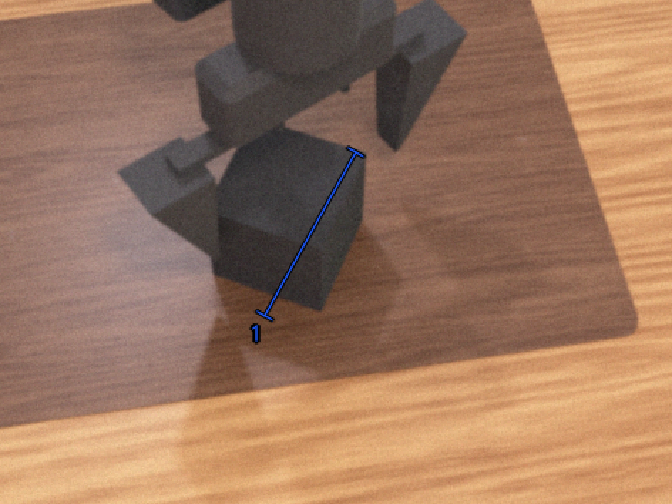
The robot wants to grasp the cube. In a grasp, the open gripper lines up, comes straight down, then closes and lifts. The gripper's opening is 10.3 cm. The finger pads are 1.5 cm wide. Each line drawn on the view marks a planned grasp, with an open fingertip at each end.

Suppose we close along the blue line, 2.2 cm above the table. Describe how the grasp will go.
It's held firmly, and lifts cleanly.
